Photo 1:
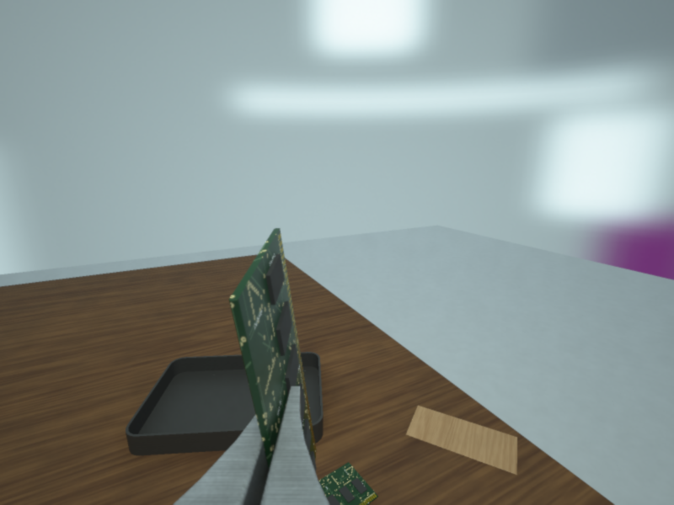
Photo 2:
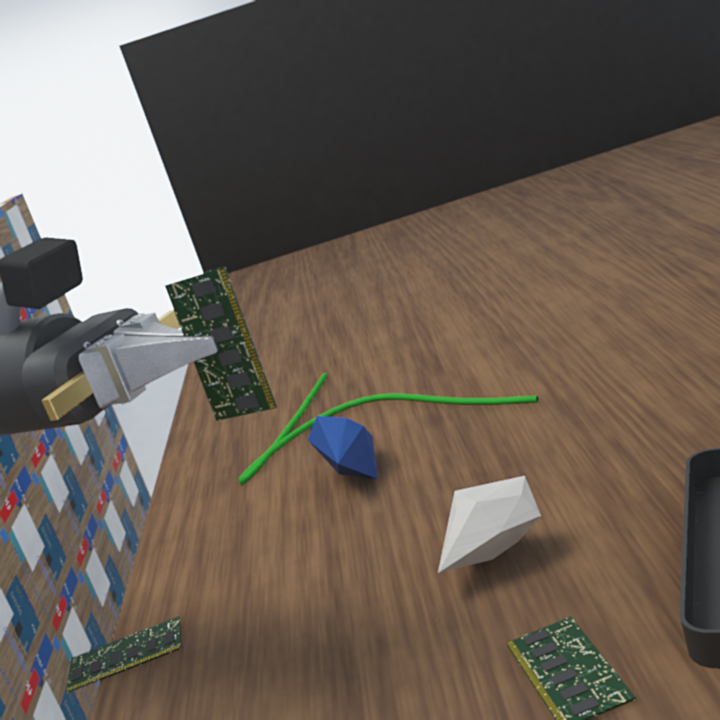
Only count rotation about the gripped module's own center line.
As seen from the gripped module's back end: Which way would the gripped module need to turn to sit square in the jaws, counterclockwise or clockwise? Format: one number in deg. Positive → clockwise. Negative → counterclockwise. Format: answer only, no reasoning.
6

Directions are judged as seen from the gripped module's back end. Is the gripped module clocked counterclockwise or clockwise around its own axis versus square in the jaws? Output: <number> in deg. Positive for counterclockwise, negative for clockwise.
6

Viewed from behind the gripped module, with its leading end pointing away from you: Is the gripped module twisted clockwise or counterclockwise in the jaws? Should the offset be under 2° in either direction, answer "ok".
Counterclockwise

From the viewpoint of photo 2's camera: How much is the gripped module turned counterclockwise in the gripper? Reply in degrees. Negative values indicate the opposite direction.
-6
